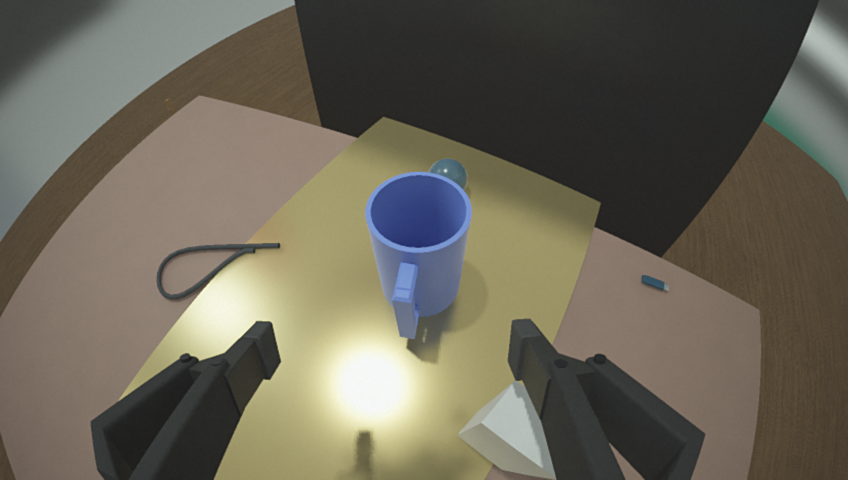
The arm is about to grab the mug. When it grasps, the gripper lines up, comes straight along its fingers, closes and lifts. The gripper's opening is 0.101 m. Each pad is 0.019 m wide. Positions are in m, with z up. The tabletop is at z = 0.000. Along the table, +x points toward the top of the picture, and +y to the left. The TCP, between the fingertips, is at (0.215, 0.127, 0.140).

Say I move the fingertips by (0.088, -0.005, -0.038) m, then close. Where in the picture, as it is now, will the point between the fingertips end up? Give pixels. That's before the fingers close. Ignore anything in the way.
(409, 231)

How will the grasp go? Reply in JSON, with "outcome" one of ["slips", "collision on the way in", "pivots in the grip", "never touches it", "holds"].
{"outcome": "slips"}
